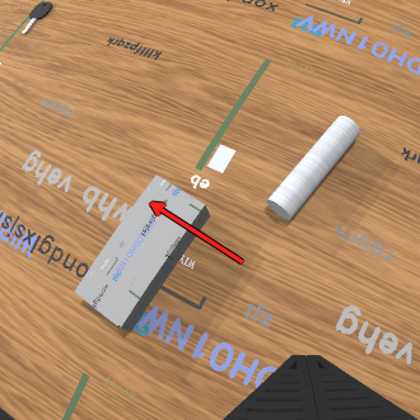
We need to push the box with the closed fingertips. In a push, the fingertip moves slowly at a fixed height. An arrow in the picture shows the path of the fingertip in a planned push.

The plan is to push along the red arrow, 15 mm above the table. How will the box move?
It slides, and turns counterclockwise by about 40° (seen from above).
